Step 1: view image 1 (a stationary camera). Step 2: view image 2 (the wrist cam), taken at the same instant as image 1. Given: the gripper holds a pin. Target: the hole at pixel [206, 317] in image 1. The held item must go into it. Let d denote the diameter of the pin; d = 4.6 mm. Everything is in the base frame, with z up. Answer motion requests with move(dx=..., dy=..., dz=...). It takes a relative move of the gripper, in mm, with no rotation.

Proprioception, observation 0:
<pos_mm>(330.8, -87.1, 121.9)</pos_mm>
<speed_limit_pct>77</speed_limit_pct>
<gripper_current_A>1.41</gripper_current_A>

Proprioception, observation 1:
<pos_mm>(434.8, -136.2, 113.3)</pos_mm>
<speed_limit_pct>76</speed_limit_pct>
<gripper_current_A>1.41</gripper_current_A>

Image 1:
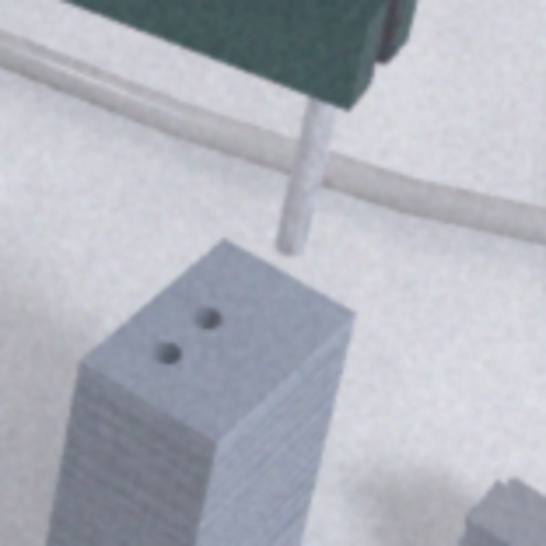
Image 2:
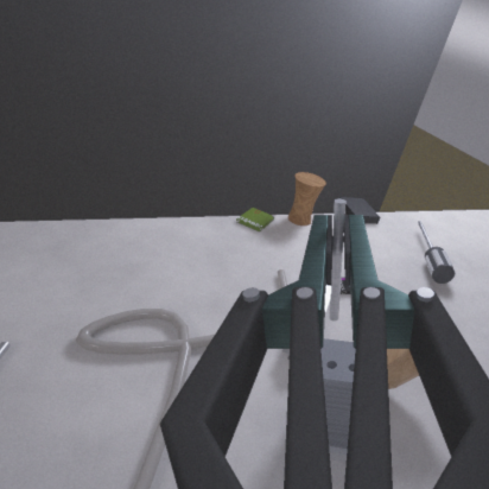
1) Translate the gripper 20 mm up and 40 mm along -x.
move(dx=-40.0, dy=0.0, dz=20.0)
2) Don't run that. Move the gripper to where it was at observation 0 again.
move(dx=-104.0, dy=49.1, dz=8.6)
